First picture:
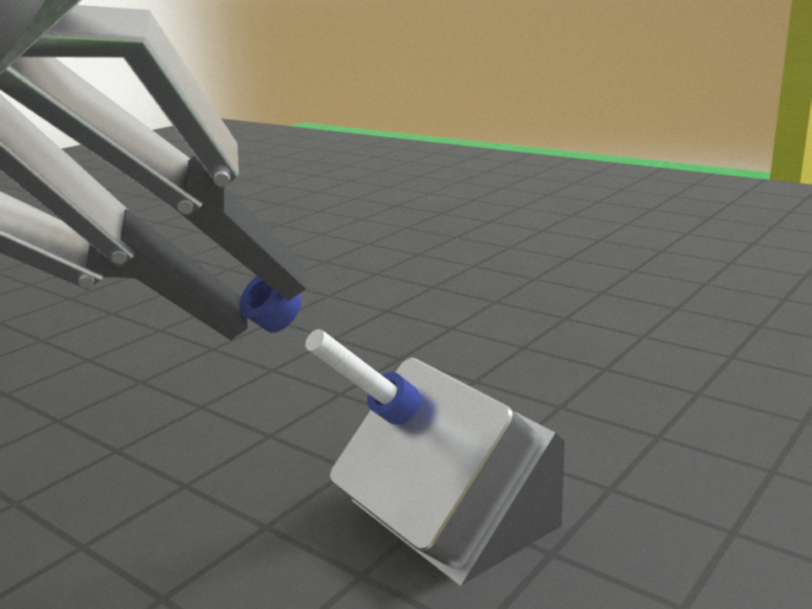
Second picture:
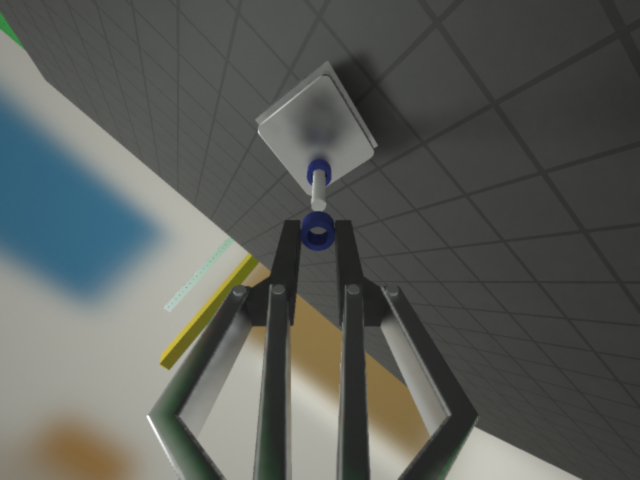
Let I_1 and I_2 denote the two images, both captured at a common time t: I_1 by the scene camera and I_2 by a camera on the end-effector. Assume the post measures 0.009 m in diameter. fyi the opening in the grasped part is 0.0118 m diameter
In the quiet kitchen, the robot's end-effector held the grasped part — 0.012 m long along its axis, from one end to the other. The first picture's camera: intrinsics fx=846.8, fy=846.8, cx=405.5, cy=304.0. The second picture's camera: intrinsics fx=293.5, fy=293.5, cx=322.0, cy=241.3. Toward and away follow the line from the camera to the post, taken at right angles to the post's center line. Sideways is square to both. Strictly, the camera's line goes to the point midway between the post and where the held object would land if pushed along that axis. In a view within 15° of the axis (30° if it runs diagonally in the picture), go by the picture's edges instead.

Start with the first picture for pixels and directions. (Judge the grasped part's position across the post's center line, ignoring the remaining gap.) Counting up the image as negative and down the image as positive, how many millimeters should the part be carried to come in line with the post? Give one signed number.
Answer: +1.5 mm
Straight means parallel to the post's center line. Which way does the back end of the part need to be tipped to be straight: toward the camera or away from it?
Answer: The back end needs to be tipped away from the camera.
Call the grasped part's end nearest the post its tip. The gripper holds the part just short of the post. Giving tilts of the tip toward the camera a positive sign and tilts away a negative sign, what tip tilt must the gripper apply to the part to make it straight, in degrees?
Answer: +2°
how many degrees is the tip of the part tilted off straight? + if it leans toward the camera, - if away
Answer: -2°
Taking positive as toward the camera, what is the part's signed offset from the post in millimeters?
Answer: -2.5 mm
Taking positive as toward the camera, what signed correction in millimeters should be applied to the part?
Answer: +2.5 mm
